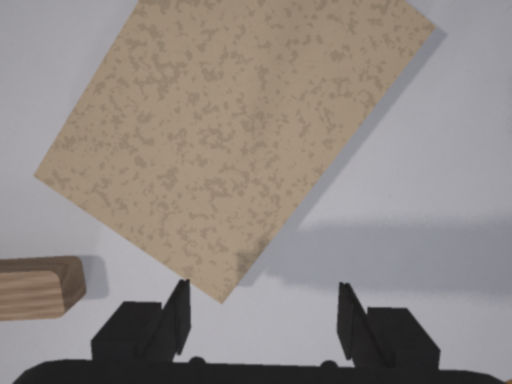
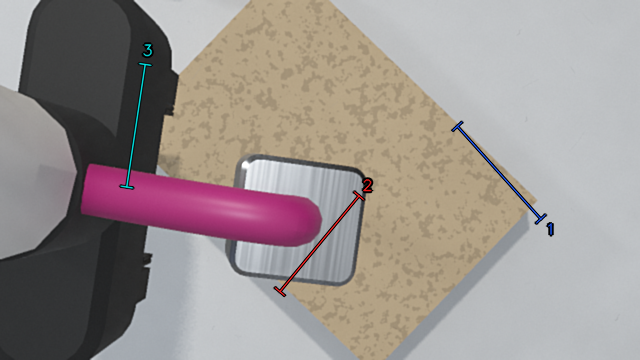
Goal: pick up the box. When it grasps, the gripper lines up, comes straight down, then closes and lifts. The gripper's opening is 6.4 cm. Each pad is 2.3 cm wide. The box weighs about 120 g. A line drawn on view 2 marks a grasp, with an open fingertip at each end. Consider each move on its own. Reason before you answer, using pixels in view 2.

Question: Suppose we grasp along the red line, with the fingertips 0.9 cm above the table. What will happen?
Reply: Open fingertips: (279, 291) and (359, 195)
Way in: a finger hits the box at (343, 180).
Answer: A finger hits the box on the way in.

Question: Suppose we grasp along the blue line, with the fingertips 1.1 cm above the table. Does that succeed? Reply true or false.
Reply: Open fingertips: (457, 126) and (540, 219)
Way in: a finger hits the box at (459, 125).
Answer: false
